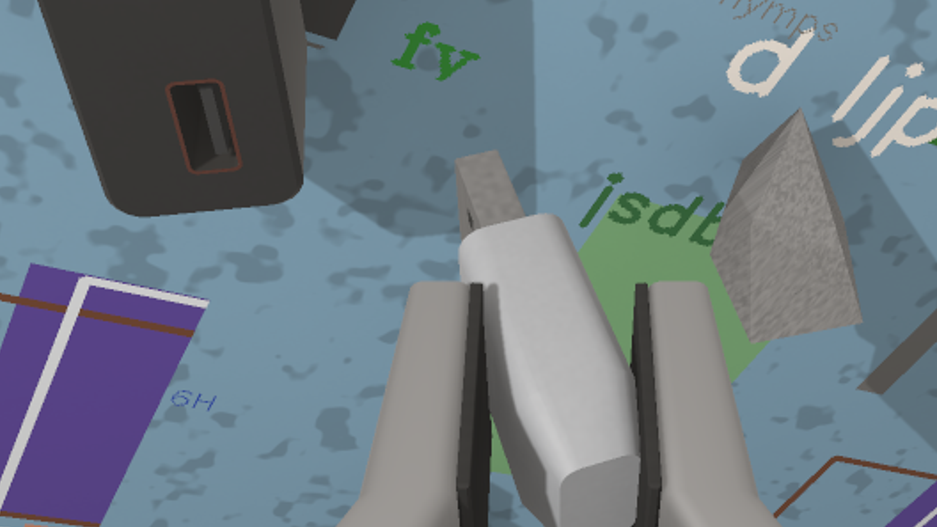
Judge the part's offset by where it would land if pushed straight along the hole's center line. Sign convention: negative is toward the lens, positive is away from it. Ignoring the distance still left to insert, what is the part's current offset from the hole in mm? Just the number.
-3.6

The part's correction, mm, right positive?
-28.6 mm

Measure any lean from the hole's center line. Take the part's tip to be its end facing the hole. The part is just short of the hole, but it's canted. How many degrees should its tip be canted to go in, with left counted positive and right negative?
-10°

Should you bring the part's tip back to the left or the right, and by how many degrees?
The right, 10°

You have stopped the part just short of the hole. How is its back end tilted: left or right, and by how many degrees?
Right, 10°
